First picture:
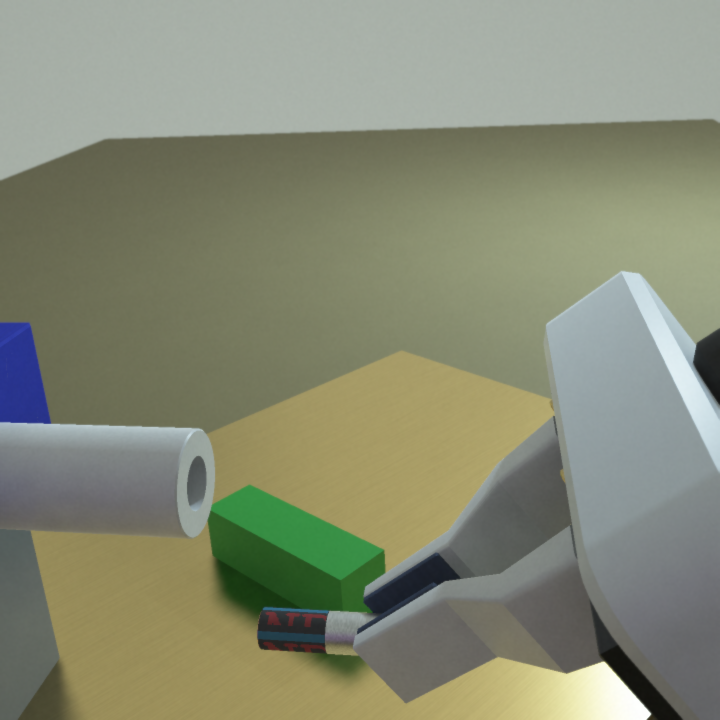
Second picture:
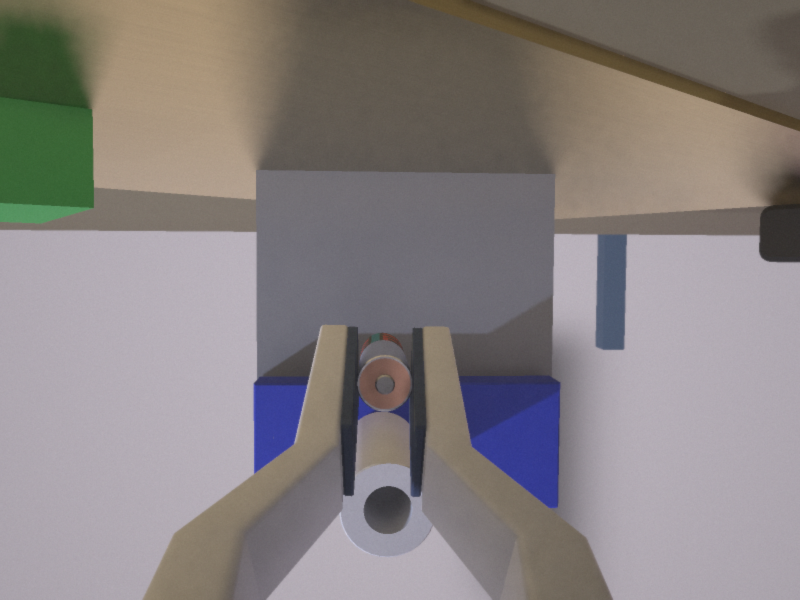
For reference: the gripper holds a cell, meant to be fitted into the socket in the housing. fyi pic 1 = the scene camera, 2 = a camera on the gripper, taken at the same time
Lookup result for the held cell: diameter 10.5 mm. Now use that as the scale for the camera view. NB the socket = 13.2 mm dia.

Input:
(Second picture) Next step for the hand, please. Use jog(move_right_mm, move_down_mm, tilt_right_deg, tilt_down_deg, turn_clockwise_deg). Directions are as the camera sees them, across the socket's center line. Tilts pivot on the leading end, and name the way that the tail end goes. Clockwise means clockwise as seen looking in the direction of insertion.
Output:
jog(1.8, 43.8, 1, 0, 0)
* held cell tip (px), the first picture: (262, 628)
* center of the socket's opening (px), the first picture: (197, 483)
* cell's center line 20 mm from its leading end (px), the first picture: (338, 632)
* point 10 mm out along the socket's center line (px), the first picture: (237, 485)
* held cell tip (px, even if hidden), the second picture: (382, 353)
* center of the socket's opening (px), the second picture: (388, 510)
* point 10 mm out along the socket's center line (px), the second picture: (389, 524)
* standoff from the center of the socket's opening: 11.2 mm
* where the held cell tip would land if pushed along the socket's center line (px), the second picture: (381, 348)
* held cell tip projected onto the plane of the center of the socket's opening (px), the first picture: (220, 625)
